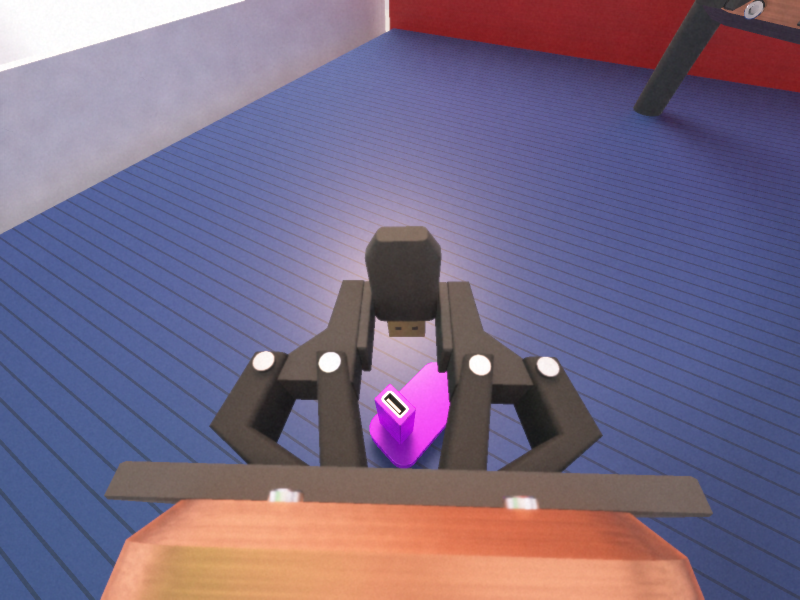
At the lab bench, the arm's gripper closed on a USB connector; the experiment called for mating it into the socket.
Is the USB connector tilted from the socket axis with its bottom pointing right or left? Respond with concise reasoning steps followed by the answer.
Bottom at [407, 331]
30 mm back along its center line: [403, 271]
If it were straight, that would be at [408, 273]
The difference has a component of 4.7 px left
At about 3.87 px/mm, that's 4.7 / 3.87 = 1.2 mm
Its back end leans asin(1.2 / 30) = 2° that way, so its bottom points right
Answer: right
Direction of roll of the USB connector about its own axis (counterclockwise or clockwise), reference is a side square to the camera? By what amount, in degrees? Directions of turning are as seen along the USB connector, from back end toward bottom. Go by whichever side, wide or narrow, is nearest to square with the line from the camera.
clockwise, 3°
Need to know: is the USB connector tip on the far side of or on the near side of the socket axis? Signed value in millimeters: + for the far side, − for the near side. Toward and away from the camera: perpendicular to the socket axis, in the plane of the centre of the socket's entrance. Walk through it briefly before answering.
Bottom at [407, 331], socket at [394, 403]
Gap along the axis ≈ 71.9 mm
Pushed straight in, it lands at [405, 399]
Its miss has a component of 4.3 px to the far side
Scale that way ≈ 1.91 px/mm
Offset = 4.3 / 1.91 = 2.3 mm
Answer: 2.3
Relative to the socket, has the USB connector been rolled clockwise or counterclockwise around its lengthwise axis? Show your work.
Across its bottom, its midline runs from [389, 331] to [425, 331]
Matched to the socket, that would run from [394, 321] to [420, 342]
So it's rolled about 43° counterclockwise
Answer: counterclockwise
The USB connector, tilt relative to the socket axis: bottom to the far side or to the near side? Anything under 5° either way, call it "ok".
ok
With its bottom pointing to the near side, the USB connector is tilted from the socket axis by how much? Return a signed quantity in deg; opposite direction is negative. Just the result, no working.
1
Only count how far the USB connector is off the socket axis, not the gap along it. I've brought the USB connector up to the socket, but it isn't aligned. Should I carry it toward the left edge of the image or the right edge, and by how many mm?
The left edge, 5.5 mm
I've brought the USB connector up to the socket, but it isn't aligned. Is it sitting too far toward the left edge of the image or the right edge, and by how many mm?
The right edge, 5.5 mm
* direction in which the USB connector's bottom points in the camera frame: [0.05, 0.59, 0.80]
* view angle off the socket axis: 17°
